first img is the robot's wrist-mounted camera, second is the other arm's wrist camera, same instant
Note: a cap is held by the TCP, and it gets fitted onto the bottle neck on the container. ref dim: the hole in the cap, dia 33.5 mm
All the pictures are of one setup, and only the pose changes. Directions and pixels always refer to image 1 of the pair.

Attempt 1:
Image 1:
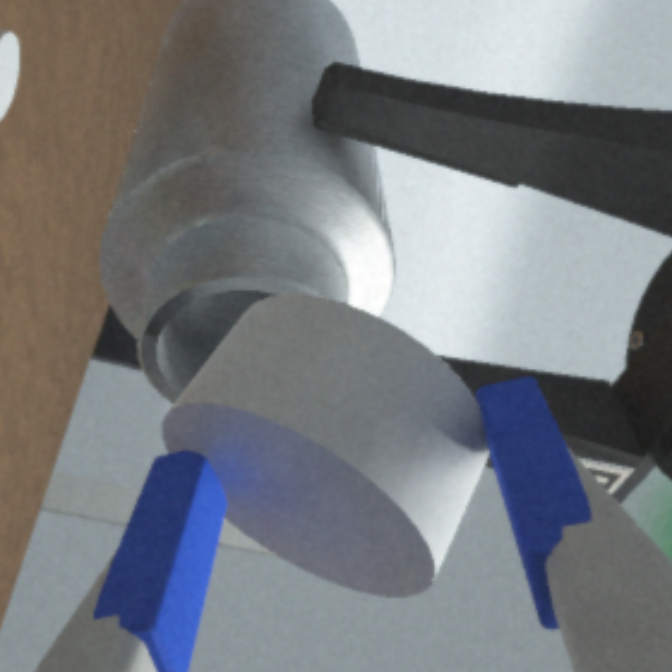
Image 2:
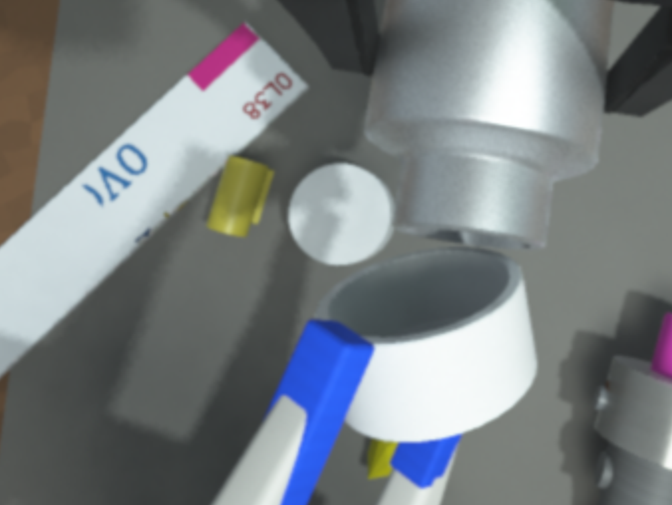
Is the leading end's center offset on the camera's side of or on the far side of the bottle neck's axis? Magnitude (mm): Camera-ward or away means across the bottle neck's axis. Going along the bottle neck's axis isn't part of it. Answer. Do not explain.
camera's side, 3 mm
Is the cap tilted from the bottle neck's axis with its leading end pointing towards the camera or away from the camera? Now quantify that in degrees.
towards, 11 degrees
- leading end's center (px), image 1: [357, 395]
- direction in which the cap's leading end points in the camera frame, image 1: [0.45, -0.67, 0.59]

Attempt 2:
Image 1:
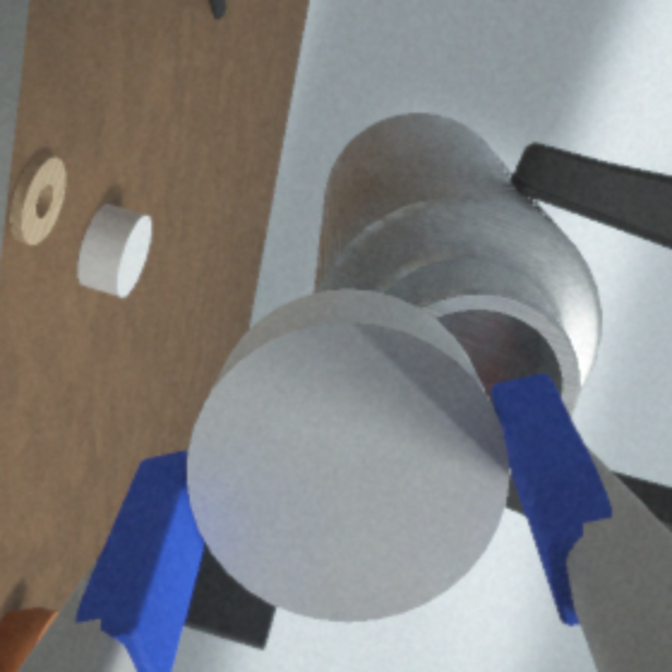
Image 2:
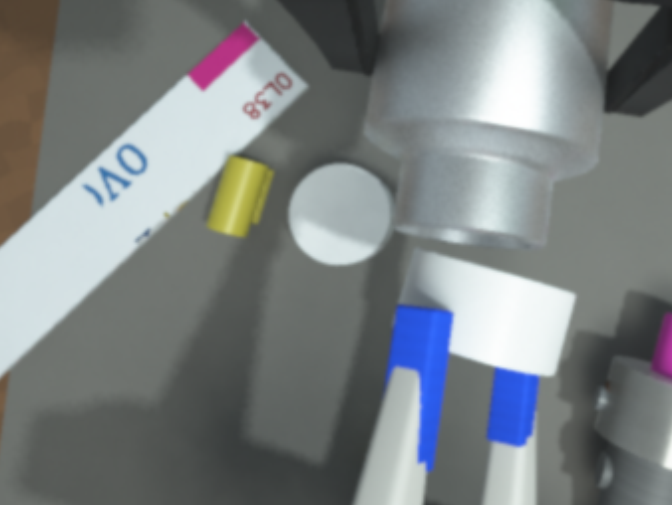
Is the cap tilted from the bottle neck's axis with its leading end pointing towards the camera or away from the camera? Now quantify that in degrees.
away, 9 degrees
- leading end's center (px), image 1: [348, 421]
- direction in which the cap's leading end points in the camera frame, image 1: [0.00, -0.20, 0.98]
